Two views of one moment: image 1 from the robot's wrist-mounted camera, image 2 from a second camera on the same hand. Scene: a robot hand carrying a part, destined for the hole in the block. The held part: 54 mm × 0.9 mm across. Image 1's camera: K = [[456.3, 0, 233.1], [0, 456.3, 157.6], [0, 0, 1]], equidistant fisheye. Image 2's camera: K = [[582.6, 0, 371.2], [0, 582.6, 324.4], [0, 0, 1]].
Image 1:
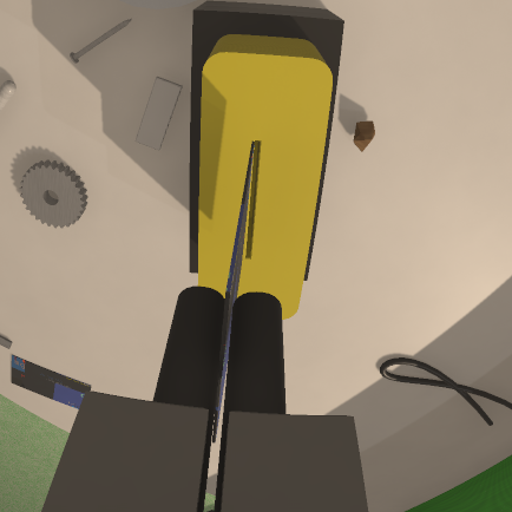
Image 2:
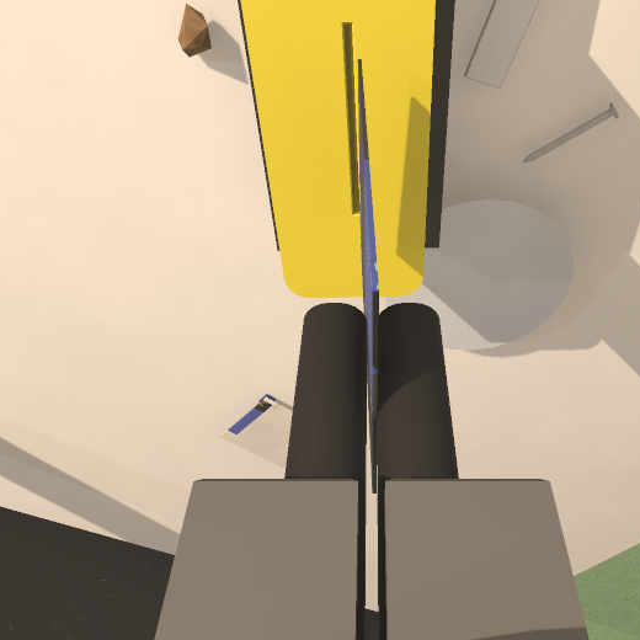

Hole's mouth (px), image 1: [252, 203]
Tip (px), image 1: [246, 207]
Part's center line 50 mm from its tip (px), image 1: [234, 287]
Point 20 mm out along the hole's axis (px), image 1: [251, 230]
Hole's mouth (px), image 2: [352, 130]
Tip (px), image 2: [360, 160]
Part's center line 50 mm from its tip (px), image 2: [367, 276]
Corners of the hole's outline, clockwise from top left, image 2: [343, 25], [351, 25], [360, 214], [353, 214]
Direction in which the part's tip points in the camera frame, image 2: [-0.04, -0.70, 0.72]
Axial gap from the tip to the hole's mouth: 10 mm
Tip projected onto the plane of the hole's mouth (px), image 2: [361, 144]
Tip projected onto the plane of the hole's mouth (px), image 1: [247, 194]
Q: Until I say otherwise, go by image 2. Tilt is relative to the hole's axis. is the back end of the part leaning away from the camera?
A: yes
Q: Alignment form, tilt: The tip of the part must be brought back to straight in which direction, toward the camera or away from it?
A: The tip must be brought back 2.1° away from the camera.
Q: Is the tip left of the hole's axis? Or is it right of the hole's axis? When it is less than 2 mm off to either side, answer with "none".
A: Right
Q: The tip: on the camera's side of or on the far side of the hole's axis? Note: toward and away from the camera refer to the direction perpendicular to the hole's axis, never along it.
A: Far side
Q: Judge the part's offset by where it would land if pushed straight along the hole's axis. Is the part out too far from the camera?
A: Yes
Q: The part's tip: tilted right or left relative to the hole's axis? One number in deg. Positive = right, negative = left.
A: -2.5
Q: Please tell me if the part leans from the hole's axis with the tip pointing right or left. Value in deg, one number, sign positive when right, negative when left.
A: -2.5
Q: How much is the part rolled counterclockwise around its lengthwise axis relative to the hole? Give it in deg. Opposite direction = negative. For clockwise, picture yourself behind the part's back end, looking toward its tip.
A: -1.4
